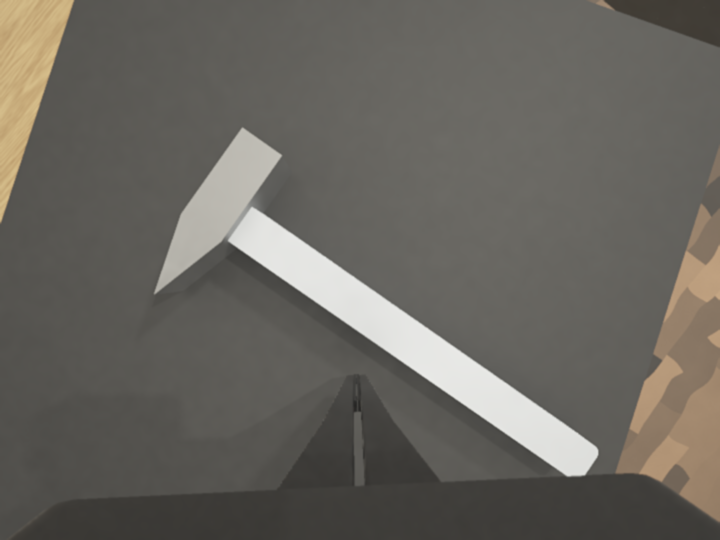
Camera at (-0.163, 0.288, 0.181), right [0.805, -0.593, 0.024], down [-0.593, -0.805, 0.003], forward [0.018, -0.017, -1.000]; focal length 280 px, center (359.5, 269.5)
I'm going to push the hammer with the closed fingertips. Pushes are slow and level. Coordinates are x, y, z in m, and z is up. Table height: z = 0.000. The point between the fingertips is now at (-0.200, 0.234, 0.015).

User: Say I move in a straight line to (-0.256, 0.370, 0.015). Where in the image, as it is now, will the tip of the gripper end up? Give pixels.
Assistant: (141, 249)

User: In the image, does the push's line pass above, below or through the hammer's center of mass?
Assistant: Below it

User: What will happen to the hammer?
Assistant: It slides, and turns clockwise by about 25° (seen from above).

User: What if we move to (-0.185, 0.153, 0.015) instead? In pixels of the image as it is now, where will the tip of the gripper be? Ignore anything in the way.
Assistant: (456, 470)

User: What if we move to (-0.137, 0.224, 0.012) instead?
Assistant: (449, 327)

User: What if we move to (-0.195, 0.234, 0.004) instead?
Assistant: (363, 366)

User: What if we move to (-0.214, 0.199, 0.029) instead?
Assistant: (373, 455)
